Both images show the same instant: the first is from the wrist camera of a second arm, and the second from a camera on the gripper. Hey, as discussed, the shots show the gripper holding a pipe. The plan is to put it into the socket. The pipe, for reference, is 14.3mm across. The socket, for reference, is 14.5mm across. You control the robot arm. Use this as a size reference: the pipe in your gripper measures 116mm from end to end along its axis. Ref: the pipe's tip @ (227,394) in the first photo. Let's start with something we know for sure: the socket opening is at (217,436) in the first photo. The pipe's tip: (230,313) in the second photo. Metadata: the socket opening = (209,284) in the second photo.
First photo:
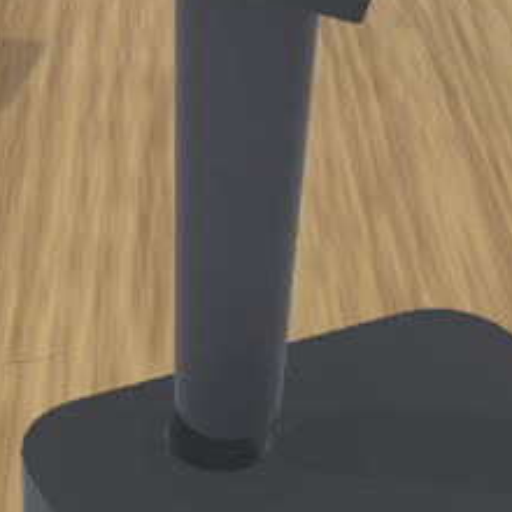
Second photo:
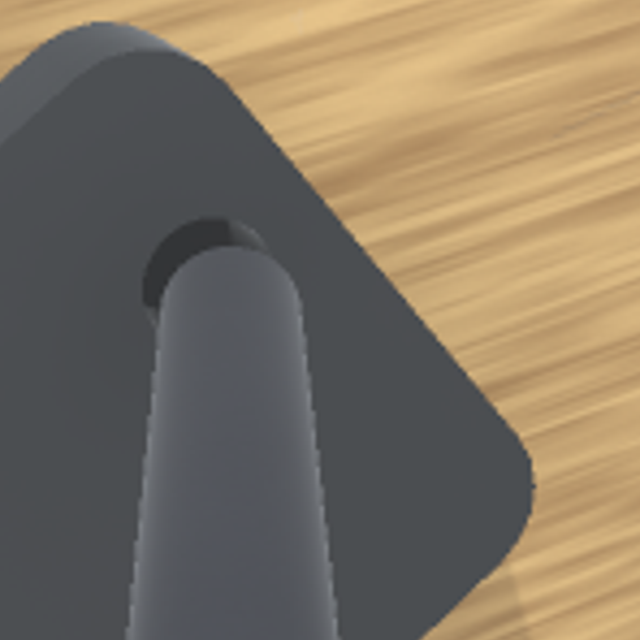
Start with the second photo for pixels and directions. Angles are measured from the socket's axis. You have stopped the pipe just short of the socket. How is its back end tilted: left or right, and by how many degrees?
Left, 18.2°
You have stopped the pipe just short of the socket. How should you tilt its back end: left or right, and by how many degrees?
Right, 18.2°
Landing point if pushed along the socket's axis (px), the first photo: (224,437)
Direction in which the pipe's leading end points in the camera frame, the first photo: [0.05, 0.65, 0.76]
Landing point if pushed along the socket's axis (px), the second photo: (209,292)
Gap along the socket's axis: 7.3 mm
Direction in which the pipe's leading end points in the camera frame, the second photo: [-0.04, -0.29, 0.96]
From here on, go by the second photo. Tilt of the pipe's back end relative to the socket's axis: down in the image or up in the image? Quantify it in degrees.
Down, 1.3 deg
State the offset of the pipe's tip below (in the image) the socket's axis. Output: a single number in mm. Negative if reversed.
0.9
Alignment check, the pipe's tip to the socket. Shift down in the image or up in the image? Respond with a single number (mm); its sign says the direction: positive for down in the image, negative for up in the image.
-0.9
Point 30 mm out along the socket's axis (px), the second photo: (309,378)
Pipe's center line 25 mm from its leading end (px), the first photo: (233,278)
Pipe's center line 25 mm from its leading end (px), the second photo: (231,409)
